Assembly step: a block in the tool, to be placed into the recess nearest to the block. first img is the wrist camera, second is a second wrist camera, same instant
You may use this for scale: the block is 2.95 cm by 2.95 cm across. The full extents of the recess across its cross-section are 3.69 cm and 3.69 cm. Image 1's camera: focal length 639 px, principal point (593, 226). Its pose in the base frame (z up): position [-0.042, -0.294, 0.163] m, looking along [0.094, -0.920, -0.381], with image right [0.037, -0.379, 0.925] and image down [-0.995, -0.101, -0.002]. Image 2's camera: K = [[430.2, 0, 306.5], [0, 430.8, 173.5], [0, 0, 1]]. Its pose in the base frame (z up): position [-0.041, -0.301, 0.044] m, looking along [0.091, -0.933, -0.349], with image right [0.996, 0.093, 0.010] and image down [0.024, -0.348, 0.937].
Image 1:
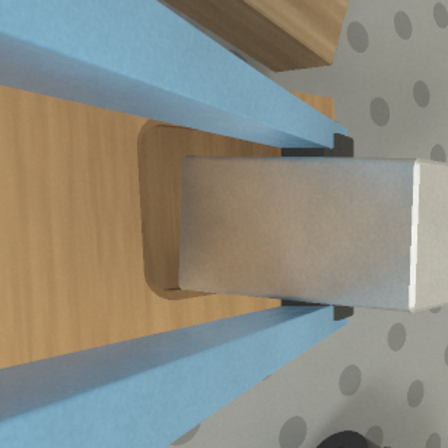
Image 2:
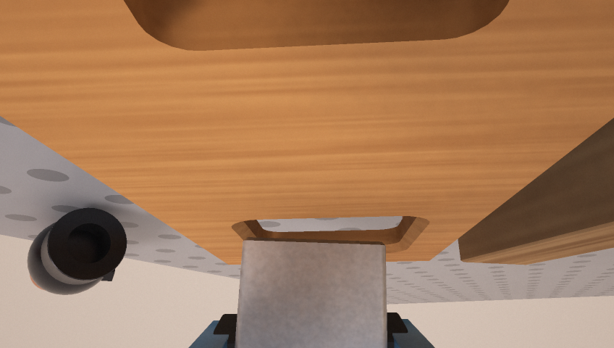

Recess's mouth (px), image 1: (228, 206)
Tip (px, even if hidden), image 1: (235, 222)
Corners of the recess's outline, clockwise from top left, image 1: (145, 121), (287, 135), (294, 273), (154, 294)
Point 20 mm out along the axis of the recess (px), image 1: (290, 205)
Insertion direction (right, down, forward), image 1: [-0.92, 0.00, 0.38]
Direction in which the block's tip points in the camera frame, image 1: [-0.95, -0.04, 0.32]
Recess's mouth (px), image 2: (330, 239)
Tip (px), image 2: (313, 247)
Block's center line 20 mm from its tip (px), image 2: (311, 337)
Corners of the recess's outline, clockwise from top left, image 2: (236, 222), (424, 218), (398, 251), (264, 254)
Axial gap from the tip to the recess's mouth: 1.7 mm
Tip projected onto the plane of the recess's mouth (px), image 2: (313, 240)
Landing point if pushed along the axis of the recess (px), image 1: (230, 222)
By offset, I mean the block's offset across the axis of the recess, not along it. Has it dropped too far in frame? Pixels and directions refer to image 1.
Yes
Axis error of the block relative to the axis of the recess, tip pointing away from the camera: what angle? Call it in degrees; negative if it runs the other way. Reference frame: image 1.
-3.9
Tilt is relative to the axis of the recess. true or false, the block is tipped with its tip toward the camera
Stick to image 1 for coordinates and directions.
true
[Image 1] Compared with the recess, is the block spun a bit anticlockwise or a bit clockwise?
clockwise
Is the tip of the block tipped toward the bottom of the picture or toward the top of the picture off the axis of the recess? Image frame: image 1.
Up
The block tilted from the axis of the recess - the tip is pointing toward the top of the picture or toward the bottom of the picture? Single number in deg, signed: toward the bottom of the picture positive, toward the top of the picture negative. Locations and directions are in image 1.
-2.7
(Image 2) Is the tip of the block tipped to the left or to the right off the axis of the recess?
Right
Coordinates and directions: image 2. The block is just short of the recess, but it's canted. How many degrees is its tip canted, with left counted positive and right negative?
-2.7°
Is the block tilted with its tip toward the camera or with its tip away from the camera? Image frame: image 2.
It's tilted 3.9° with its tip toward the camera.
